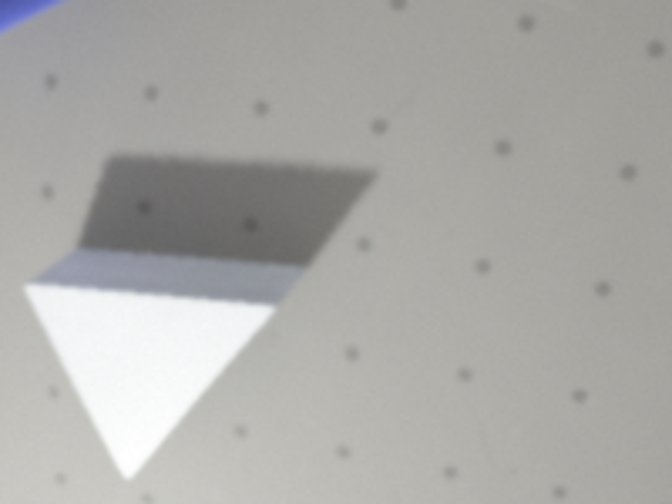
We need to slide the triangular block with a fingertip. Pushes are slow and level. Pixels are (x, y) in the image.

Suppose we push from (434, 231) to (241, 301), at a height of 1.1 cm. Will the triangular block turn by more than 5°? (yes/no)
no

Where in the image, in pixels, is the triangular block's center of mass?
(158, 337)

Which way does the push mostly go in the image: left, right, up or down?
left
